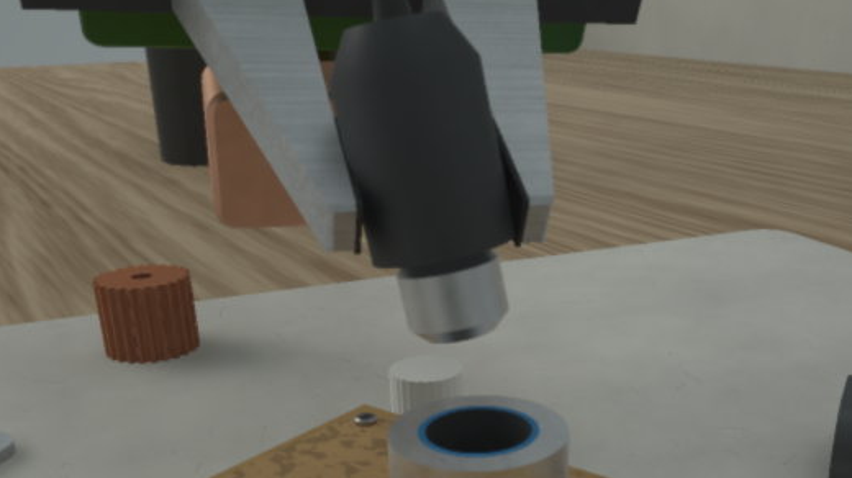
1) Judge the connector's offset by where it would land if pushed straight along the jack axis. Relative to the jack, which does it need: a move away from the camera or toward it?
toward
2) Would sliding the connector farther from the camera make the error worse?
Yes
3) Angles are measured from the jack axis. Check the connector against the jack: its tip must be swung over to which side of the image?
Left
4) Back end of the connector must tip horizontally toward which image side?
Right
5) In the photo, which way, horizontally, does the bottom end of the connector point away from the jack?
Right
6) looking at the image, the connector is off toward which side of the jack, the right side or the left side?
the left side
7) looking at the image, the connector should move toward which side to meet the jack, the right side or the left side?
the right side
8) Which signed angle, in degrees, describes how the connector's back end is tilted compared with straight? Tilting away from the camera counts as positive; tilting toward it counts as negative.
+5°
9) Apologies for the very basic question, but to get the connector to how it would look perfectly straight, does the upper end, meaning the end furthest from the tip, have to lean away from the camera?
No
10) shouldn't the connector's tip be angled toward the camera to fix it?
no
